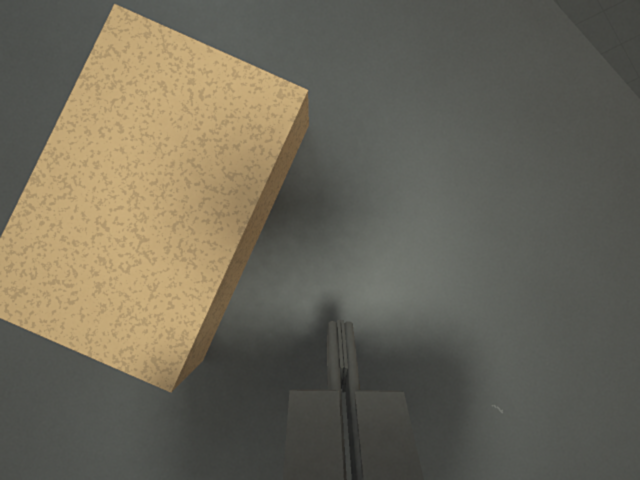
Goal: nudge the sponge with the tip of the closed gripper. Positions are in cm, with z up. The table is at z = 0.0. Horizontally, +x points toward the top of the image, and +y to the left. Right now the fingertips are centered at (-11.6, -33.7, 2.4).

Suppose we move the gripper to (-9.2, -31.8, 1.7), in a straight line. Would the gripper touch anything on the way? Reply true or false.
false

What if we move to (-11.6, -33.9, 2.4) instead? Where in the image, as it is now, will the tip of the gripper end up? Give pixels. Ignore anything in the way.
(343, 332)
